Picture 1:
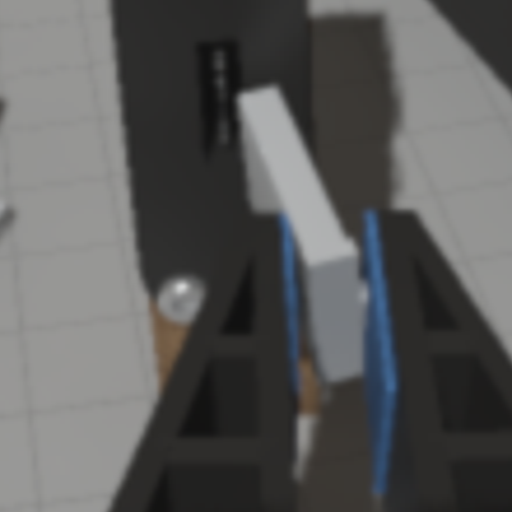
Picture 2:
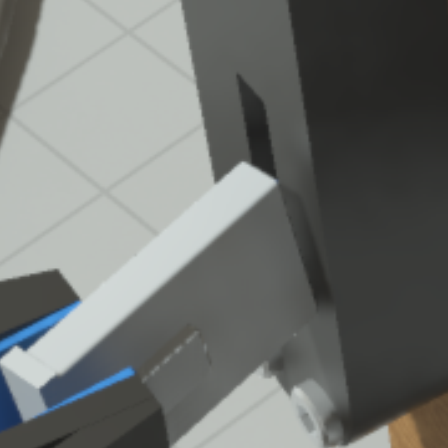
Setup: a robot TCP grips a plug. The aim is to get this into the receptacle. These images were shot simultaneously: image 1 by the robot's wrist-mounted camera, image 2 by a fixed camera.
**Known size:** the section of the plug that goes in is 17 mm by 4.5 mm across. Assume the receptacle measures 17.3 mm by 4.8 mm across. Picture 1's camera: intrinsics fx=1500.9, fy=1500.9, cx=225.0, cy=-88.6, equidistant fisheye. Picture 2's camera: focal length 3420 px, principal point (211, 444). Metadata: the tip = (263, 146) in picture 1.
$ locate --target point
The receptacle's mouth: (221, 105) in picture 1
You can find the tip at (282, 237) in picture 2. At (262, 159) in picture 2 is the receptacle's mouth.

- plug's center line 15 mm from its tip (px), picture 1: (301, 236)
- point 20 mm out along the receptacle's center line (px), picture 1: (221, 221)
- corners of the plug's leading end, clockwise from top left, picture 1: (237, 93), (276, 84), (287, 194), (250, 204)
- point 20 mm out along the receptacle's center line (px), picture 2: (56, 264)
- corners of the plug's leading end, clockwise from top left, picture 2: (242, 157), (280, 180), (321, 313), (285, 291)
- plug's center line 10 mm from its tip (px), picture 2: (200, 311)
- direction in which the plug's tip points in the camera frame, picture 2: [0.70, -0.64, 0.32]
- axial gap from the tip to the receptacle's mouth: 0.1 cm
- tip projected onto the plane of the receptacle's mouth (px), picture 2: (295, 230)
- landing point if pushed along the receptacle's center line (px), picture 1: (262, 139)
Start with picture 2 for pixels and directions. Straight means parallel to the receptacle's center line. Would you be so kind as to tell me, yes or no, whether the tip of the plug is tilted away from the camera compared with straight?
Yes
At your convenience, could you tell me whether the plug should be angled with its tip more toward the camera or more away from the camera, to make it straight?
Toward
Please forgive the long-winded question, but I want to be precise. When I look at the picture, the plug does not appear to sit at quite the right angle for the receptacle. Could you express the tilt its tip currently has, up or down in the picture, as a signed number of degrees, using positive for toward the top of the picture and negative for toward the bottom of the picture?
+13°
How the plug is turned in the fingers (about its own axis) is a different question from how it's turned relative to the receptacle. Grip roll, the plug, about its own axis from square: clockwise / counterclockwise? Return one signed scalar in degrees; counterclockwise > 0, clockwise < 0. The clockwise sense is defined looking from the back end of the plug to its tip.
6
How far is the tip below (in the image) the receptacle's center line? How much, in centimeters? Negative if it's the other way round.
0.7
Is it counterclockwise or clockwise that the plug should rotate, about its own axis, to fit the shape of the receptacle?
clockwise
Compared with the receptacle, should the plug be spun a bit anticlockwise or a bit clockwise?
clockwise
